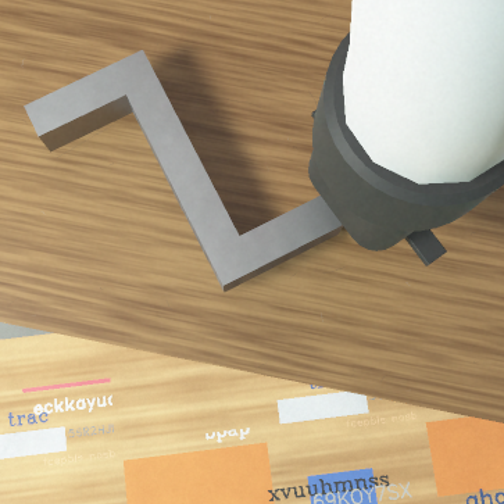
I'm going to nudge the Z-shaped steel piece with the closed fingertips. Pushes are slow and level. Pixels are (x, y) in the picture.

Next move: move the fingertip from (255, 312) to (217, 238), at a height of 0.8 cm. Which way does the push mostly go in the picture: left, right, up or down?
up

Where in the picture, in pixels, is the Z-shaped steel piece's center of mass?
(183, 171)

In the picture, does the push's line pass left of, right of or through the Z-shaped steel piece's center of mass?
Through it

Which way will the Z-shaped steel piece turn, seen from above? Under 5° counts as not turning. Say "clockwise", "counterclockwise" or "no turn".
no turn
